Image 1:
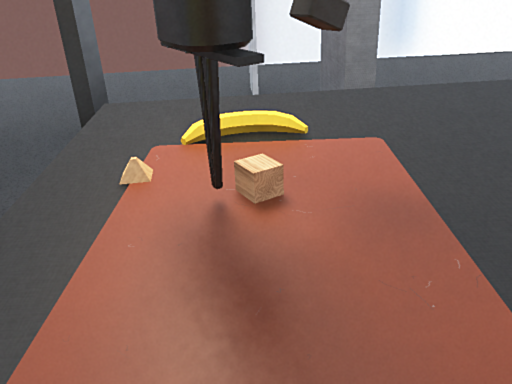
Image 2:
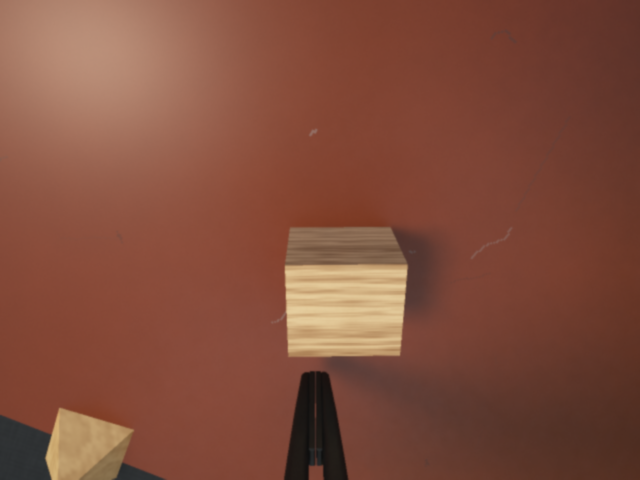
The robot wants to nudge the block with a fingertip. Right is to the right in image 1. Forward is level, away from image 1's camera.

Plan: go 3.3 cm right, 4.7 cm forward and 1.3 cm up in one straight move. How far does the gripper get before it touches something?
About 2.1 cm
